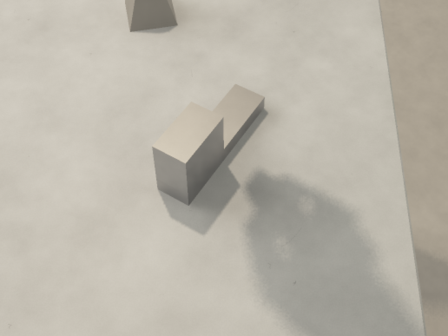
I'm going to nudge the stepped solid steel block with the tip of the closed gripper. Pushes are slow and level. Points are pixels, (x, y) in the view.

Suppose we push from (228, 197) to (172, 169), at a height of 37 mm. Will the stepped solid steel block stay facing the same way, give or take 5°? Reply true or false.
false
